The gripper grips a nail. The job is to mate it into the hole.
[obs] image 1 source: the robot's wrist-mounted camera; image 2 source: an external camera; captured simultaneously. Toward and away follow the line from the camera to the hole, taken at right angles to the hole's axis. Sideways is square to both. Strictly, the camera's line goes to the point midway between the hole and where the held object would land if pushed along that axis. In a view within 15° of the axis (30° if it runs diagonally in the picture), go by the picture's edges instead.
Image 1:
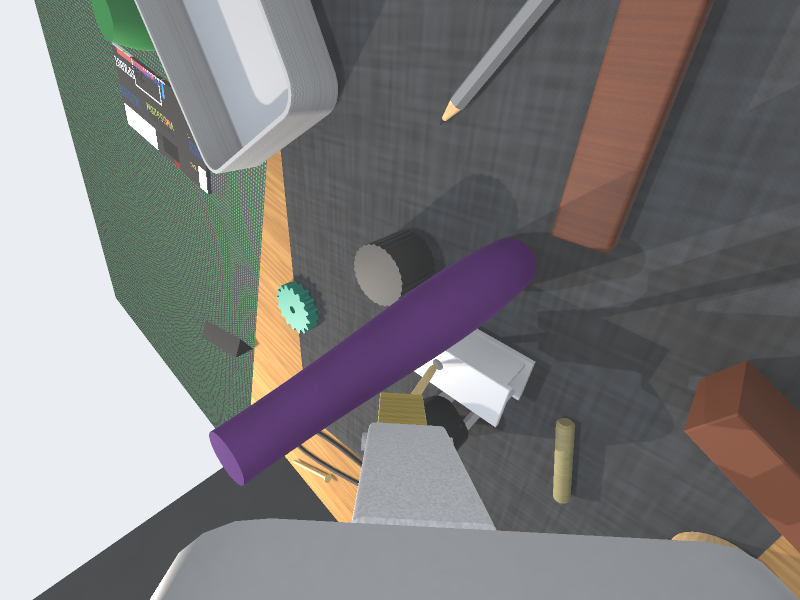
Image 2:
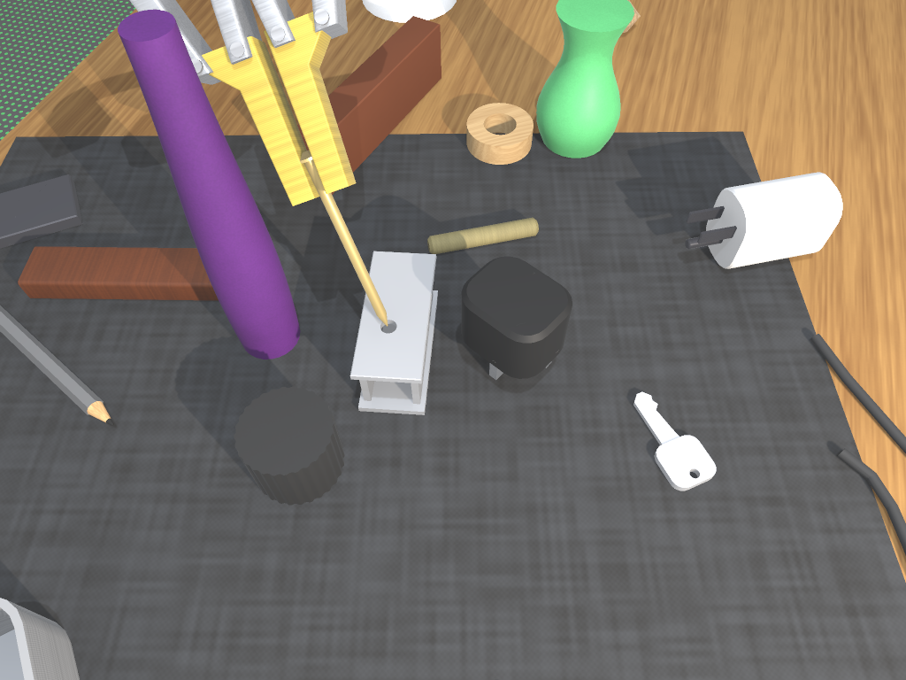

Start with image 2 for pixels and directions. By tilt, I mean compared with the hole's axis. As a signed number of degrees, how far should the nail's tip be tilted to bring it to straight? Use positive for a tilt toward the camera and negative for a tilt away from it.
-23°
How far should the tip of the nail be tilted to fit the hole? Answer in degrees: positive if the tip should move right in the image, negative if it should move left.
-14°
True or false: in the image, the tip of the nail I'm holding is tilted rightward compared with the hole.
True
